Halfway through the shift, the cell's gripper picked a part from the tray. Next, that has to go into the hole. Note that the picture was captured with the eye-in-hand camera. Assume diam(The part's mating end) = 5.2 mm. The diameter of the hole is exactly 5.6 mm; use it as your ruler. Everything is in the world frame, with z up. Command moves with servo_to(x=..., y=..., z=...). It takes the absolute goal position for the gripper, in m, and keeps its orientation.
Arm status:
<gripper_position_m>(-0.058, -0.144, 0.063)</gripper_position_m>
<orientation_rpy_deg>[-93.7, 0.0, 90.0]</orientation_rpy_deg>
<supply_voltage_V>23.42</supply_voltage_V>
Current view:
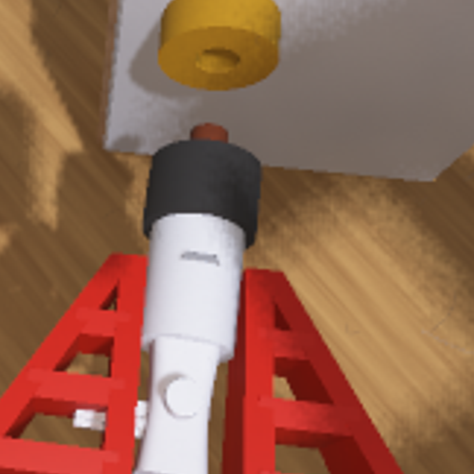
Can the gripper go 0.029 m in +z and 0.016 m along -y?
servo_to(x=-0.058, y=-0.160, z=0.092)

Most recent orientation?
[-93.7, 0.0, 90.0]
